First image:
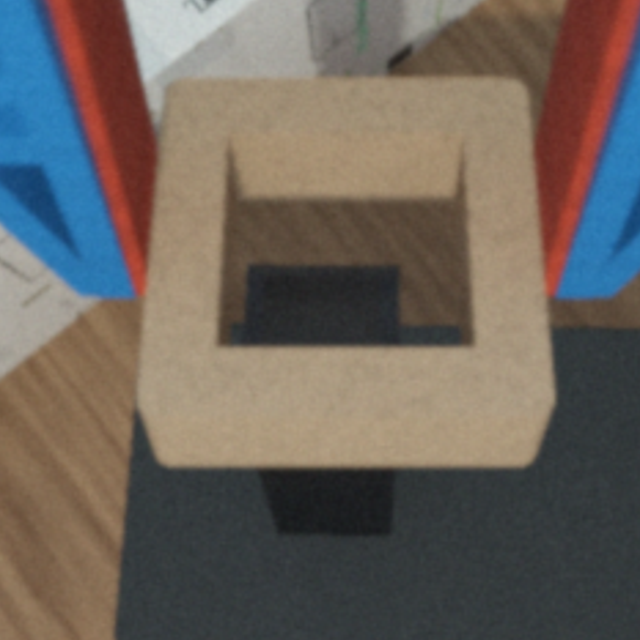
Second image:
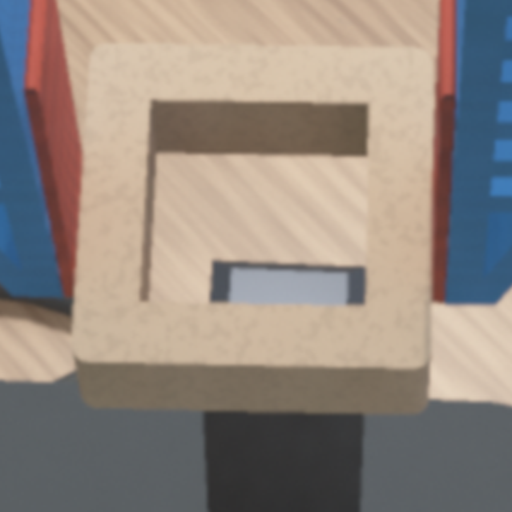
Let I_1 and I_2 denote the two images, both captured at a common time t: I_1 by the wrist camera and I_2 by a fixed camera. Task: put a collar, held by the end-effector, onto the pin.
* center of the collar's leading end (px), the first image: [345, 296]
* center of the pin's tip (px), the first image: [320, 330]
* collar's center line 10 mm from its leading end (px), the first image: [345, 238]
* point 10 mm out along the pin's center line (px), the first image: [316, 291]
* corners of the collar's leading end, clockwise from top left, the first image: [178, 148], [512, 148], [538, 467], [153, 467]
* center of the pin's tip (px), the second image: [287, 321]
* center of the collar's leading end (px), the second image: [259, 252]
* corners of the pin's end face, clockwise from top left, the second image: [231, 268], [347, 273], [343, 376], [224, 371]
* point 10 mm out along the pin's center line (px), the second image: [286, 265]
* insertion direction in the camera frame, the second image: [0.02, 0.59, 0.81]
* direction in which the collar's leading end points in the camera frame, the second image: [0.04, 0.50, 0.87]
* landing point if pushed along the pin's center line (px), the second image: [260, 313]
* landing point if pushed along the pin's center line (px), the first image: [347, 338]
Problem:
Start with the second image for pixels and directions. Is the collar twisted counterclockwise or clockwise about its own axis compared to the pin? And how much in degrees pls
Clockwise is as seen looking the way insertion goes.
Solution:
counterclockwise, 1°
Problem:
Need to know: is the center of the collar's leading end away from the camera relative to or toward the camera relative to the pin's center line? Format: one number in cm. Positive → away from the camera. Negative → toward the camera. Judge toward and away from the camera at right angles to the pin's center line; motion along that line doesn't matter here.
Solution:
0.1
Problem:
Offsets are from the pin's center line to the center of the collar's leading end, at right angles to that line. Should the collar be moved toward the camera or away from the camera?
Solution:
toward the camera
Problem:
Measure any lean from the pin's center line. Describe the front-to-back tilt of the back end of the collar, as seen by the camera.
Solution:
Leaning toward the camera
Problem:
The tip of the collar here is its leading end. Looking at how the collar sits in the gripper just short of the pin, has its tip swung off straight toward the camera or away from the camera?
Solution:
Its tip has swung 6° away from the camera.
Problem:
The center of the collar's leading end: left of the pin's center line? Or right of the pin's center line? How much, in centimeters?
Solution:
left, 0.2 cm
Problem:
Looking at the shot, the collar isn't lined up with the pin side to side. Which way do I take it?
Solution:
Right
